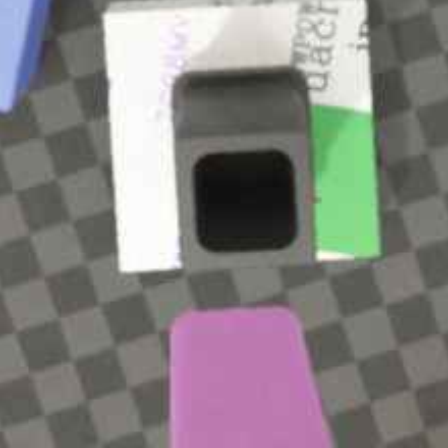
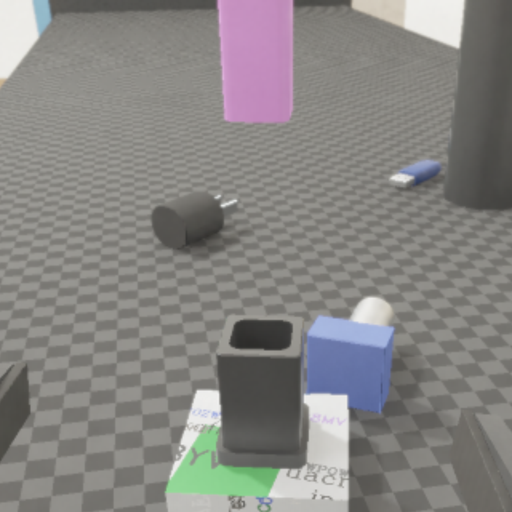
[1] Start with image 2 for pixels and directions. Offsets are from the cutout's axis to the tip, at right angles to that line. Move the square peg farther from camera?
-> No
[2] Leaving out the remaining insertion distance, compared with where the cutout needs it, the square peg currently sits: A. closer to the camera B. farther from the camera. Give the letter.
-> B
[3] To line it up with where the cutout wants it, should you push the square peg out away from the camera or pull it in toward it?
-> Pull in
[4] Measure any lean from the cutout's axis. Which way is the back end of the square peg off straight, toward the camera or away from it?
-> Toward the camera, by 3°.
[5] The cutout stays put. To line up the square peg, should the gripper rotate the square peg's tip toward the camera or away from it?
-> Rotate the tip 3° toward the camera.
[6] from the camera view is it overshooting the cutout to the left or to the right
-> to the right
